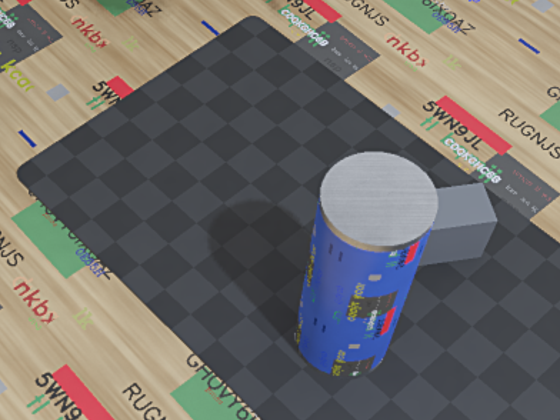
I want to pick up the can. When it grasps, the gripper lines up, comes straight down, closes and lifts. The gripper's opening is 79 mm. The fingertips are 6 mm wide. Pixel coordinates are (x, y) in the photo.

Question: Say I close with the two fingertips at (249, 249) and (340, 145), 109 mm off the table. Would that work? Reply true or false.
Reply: false
